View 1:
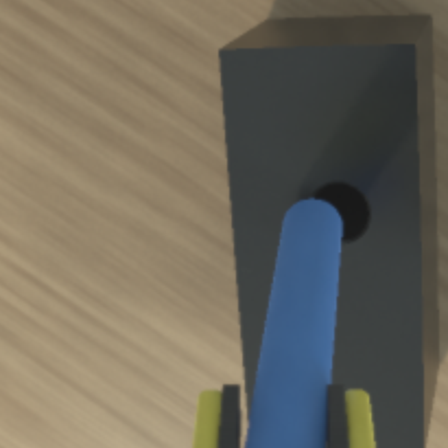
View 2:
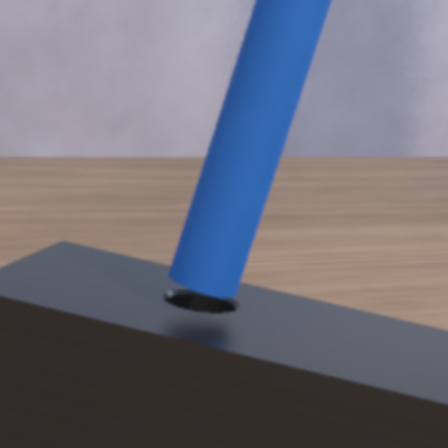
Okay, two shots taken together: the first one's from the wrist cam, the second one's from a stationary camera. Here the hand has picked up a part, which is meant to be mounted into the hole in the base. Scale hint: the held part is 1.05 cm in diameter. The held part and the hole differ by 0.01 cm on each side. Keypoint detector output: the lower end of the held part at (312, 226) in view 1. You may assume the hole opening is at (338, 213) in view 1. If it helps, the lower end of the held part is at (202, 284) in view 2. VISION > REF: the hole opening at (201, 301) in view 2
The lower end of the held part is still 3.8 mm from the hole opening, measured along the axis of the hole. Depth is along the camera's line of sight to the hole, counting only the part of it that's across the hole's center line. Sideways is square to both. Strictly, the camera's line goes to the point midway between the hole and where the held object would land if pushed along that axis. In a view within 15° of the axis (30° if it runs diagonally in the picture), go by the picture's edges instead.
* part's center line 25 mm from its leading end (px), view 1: (304, 292)
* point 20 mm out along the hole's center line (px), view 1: (321, 246)
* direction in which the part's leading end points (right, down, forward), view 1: [0.07, -0.58, 0.81]
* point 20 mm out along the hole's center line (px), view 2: (218, 173)
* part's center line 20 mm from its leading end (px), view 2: (242, 158)
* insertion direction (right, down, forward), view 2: [-0.15, 0.96, 0.22]
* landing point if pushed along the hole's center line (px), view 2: (198, 309)
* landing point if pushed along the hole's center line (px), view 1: (316, 220)
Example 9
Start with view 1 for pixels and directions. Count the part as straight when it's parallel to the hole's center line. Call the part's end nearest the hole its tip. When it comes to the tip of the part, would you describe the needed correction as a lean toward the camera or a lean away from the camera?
Away
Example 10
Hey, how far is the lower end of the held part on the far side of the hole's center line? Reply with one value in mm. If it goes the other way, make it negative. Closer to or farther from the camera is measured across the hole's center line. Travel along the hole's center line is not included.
3.2
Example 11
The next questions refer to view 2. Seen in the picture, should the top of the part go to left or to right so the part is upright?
left
